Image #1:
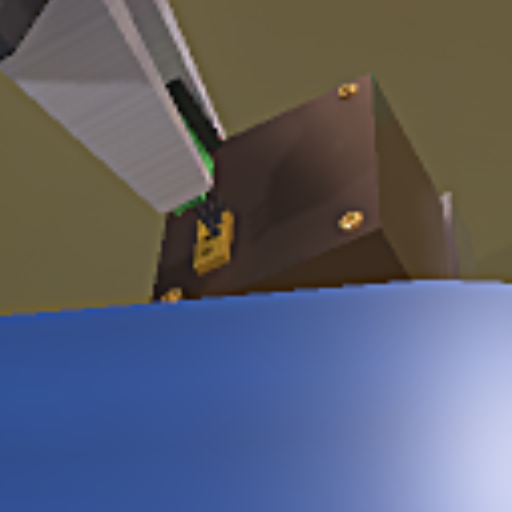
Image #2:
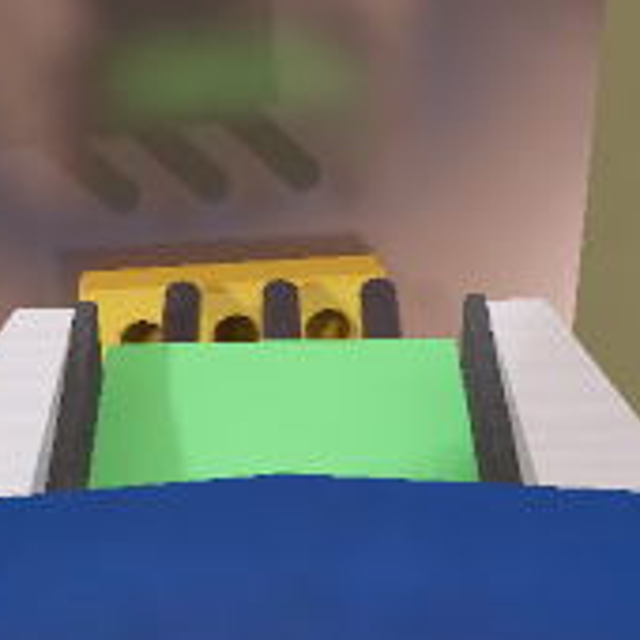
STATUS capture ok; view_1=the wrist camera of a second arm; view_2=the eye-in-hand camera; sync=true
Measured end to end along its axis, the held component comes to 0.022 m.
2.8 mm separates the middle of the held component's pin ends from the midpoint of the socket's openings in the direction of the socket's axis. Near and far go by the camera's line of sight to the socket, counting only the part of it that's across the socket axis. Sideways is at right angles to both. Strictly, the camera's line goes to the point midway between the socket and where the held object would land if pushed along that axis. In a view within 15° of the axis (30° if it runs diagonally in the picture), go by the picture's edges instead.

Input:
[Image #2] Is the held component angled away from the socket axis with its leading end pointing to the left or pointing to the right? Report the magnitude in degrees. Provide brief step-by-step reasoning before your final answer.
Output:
Leading end at (280, 295)
10 mm back along its center line: (282, 409)
If it were straight, that would be at (300, 399)
The difference has a component of 19.4 px to the left
At about 21.2 px/mm, that's 19.4 / 21.2 = 0.9 mm
Its back end leans asin(0.9 / 10) = 5° that way, so its leading end points to the right
Final answer: Right, 5°
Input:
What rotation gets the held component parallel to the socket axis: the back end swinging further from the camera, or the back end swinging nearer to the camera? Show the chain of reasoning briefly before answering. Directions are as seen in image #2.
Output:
If it were straight, the held component would be seen about 30° from end-on
It's seen about 32° from end-on
Its back end leans 32 - 30 = 2° further from the camera, so its leading end points nearer to the camera
Final answer: Nearer
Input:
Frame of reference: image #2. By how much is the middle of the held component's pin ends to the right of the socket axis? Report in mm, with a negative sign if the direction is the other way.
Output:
+2.7
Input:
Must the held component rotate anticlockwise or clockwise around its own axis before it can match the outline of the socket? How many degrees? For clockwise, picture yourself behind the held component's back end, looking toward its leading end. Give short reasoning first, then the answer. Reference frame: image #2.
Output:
Across its leading end, its midline runs from (165, 297) to (395, 293)
Matched to the socket, that would run from (165, 297) to (395, 293)
So it's rolled about 0°
Final answer: 0°
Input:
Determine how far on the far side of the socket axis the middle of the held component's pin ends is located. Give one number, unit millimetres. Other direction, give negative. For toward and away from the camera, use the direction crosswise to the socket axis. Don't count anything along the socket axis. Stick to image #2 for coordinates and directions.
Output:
-3.8
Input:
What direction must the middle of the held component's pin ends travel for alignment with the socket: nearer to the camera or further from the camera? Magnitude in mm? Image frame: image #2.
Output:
Further, 3.8 mm
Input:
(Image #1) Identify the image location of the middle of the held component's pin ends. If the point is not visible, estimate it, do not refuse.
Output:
(220, 223)
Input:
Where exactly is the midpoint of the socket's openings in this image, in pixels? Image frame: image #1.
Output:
(210, 235)
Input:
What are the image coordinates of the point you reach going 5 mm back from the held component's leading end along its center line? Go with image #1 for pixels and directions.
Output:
(206, 202)
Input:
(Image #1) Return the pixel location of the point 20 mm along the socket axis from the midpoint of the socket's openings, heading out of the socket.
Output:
(156, 156)
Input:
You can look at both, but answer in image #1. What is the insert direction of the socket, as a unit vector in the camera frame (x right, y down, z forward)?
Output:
[0.43, 0.74, 0.52]
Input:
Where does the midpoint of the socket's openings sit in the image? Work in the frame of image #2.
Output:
(236, 337)
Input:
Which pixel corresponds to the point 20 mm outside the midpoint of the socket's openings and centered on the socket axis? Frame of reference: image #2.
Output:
(268, 567)
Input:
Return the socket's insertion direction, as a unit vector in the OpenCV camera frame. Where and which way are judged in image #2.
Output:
[-0.09, -0.57, 0.81]
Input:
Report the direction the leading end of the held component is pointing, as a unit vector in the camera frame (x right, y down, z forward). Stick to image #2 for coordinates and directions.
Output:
[-0.01, -0.62, 0.79]
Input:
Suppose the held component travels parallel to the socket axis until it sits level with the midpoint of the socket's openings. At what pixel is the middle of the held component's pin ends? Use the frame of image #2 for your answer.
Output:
(275, 269)
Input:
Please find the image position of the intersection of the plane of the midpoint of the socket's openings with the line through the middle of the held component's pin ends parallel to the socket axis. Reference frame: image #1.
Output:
(227, 233)
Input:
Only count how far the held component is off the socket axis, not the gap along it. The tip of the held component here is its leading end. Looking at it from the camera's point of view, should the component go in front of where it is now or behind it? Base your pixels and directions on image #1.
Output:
behind
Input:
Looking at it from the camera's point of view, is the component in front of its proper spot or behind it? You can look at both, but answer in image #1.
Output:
front
